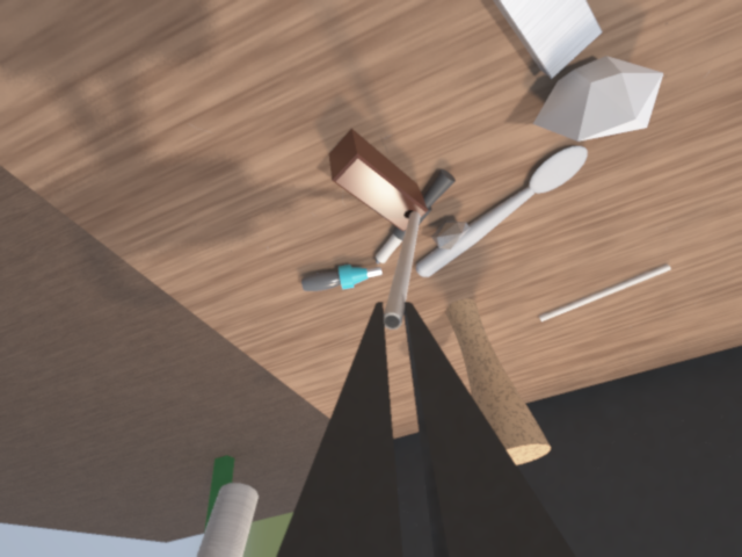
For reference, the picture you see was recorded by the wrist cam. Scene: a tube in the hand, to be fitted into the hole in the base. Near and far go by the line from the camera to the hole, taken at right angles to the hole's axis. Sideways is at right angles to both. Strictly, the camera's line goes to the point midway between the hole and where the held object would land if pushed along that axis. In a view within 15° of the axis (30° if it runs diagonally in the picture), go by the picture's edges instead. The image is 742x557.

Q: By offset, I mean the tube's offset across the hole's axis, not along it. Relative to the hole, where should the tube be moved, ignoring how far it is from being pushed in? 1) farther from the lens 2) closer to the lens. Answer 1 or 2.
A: 2
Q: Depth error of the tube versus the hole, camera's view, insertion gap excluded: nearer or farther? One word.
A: farther
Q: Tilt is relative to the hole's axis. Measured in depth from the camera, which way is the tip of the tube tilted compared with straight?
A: Away from the camera
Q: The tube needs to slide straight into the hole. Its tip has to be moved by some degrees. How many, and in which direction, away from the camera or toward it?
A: 27 degrees, toward the camera.
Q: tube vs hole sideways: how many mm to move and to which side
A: 3.0 mm, left
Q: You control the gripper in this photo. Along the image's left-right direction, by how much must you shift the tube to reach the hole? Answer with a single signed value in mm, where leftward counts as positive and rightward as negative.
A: +3.0 mm
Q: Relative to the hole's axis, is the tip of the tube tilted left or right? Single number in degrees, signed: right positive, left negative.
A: 9
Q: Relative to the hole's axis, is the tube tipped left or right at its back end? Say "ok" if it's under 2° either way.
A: left
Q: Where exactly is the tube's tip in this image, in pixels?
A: (414, 216)
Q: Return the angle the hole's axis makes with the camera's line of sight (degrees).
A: 40°
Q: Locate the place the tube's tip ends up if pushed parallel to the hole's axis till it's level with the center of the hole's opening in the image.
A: (414, 214)
